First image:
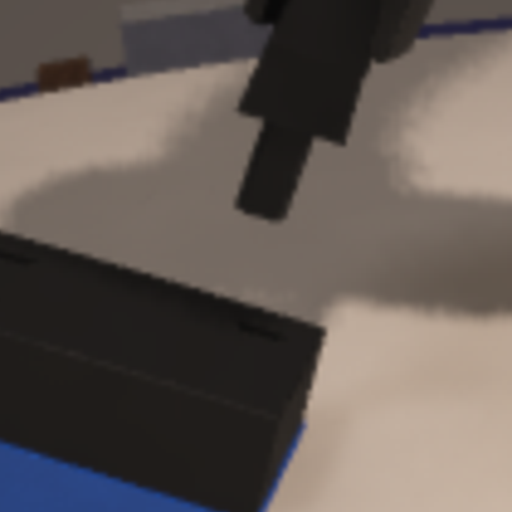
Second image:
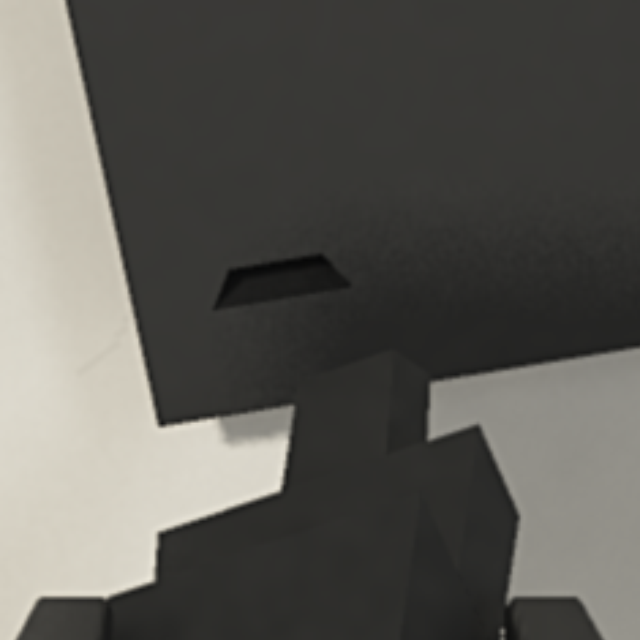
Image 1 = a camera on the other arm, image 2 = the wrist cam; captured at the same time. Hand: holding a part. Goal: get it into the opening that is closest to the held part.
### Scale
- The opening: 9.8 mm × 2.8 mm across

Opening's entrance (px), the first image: (260, 332)
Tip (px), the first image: (259, 215)
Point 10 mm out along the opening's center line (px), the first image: (272, 281)
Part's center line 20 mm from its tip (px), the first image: (298, 106)
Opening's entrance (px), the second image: (278, 280)
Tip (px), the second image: (353, 380)
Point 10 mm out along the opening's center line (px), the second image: (276, 332)
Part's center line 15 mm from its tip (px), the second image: (339, 508)
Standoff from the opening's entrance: 21 mm
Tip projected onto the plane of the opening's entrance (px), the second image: (348, 262)
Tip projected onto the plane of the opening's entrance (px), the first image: (233, 324)
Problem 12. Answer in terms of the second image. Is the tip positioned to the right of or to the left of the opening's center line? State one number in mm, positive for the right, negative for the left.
5
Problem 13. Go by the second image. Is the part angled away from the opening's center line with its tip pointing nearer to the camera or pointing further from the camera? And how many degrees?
5° nearer
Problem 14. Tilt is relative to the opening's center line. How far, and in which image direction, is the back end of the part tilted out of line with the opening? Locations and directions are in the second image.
4° to the left
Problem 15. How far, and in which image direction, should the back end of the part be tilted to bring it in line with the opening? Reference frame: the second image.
4° to the right
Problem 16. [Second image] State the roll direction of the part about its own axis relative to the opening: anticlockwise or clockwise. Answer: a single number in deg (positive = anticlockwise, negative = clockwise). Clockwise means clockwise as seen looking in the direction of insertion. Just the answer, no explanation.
13
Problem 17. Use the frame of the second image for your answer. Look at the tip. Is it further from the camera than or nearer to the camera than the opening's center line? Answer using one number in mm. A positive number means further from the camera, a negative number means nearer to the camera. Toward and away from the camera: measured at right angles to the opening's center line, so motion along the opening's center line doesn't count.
-1
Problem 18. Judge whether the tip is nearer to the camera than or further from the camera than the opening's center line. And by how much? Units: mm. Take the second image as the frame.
1 mm nearer
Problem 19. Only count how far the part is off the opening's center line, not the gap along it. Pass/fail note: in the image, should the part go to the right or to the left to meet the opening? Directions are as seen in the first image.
To the right
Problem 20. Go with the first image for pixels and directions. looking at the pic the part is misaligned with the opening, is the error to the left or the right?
to the left
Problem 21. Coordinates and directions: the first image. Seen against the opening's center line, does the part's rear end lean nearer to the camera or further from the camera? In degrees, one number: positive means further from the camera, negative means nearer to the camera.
3
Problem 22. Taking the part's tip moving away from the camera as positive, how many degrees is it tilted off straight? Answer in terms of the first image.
-3°
